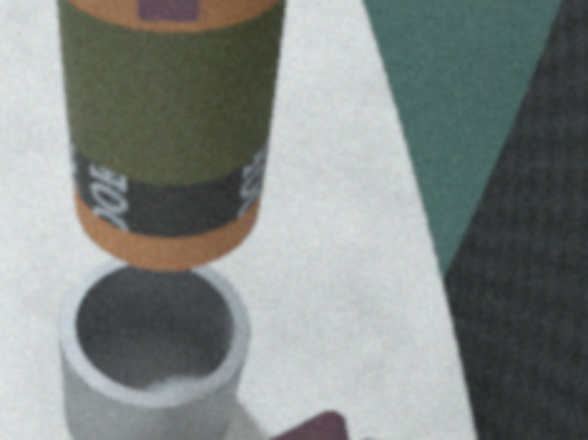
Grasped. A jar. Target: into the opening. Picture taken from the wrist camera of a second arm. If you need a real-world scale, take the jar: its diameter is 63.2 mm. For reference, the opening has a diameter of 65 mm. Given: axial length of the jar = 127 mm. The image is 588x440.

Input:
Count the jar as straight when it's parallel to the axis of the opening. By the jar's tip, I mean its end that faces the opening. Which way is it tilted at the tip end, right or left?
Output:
right
